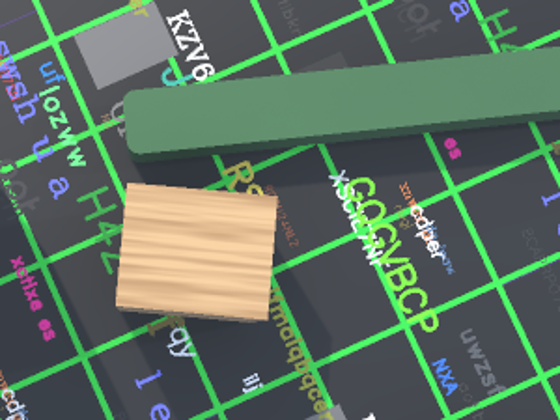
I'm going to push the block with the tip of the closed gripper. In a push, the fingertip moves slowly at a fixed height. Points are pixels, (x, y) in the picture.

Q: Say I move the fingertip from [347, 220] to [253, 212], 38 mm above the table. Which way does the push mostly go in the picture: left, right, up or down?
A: left

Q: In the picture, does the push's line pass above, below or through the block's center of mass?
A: Above it

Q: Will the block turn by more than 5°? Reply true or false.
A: true
